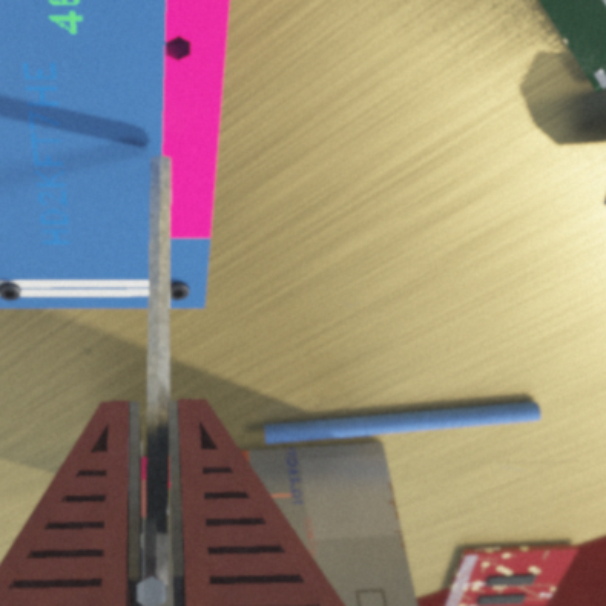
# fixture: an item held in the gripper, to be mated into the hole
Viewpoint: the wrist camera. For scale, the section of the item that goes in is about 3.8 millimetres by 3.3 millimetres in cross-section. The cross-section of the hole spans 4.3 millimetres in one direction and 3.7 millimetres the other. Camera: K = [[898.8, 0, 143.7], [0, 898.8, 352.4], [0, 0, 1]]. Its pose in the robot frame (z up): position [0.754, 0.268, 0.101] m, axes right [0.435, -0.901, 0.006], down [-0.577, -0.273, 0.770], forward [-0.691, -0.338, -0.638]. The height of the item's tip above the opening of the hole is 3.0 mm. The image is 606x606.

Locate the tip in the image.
x=160, y=159
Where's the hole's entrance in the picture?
x=178, y=48
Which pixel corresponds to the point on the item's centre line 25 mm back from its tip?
x=159, y=307
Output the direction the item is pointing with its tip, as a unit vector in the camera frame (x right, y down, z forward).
[0.01, -0.97, 0.26]
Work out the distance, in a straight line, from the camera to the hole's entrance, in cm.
14.0 cm
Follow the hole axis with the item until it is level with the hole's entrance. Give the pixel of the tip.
x=160, y=147
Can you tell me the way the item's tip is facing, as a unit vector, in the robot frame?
[0.39, 0.16, -0.91]
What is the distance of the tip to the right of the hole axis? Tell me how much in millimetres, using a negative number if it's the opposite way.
-3
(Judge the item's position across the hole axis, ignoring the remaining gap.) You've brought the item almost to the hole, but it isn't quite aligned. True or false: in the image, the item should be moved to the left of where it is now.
False
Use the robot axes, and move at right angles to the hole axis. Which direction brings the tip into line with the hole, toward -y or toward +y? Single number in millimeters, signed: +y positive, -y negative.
6
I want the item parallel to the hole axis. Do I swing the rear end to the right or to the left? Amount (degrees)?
right, 2.5°
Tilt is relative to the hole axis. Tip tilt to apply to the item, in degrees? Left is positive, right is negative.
+2.5°
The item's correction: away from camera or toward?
Toward the camera.
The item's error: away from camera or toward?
Away from the camera.
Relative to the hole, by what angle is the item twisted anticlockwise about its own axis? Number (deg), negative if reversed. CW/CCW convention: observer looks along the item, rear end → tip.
2.1
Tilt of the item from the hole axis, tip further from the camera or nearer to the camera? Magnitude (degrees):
nearer, 24.8°
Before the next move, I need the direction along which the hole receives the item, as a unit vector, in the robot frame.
[0.00, 0.00, -1.00]
